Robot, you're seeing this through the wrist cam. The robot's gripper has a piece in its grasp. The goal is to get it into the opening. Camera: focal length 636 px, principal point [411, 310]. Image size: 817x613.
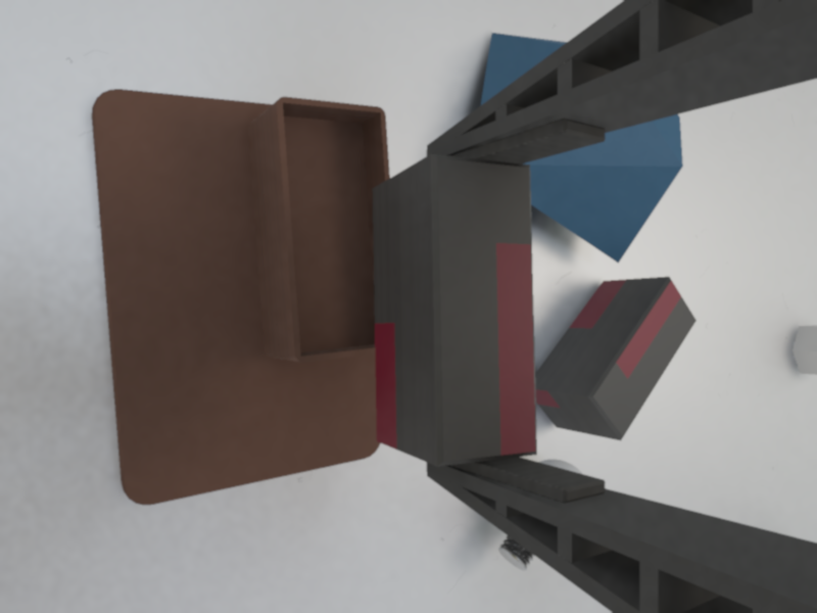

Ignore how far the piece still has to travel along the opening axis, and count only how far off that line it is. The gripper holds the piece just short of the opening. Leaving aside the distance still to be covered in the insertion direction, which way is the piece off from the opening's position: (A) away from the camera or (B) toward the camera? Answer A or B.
A
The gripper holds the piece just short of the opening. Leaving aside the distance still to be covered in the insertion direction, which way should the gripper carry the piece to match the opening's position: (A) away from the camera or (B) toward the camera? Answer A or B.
B
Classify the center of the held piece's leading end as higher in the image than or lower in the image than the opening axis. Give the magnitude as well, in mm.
24 mm lower
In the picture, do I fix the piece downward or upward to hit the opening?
Fix it upward in the picture.
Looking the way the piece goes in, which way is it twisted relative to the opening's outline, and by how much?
Clockwise, 4°
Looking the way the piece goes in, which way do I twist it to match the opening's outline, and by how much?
Counterclockwise, 4°
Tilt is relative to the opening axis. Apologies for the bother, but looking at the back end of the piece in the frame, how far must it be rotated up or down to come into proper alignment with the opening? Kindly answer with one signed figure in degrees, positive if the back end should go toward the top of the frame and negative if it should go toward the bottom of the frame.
-3°
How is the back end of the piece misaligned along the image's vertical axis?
Tilted up
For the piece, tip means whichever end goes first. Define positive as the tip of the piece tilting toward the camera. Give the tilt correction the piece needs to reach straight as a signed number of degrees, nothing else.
7
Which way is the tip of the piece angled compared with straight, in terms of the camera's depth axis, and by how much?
Away from the camera, 7°
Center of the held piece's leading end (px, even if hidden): [416, 314]
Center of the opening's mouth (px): [342, 229]
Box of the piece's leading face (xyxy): [374, 193, 457, 436]
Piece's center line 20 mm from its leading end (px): [455, 311]
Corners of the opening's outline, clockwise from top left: [282, 102], [380, 112], [396, 345], [300, 356]
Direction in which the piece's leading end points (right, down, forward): [-0.41, 0.04, 0.91]
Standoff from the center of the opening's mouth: 24 mm
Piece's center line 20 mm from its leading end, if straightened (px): [464, 313]
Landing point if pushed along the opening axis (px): [371, 314]
